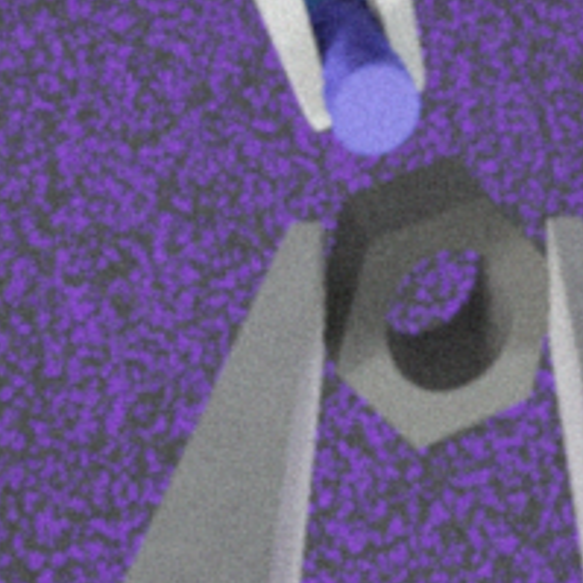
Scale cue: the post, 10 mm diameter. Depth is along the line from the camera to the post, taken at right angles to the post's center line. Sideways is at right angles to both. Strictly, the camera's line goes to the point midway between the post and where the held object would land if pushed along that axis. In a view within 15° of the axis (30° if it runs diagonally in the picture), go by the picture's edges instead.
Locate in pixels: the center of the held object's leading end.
[419, 267]

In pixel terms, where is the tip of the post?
[376, 109]

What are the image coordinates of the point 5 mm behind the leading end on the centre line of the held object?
[437, 297]

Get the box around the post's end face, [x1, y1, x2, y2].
[331, 64, 420, 155]

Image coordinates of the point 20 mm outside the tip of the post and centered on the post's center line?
[419, 205]

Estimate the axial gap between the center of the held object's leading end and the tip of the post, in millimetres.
29.4 mm

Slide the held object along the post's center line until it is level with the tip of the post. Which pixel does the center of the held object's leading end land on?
[355, 112]

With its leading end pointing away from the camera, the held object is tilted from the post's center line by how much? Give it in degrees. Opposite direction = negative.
2

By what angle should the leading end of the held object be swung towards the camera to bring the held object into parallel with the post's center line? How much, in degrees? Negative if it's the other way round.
2

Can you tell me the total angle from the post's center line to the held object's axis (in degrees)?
5°
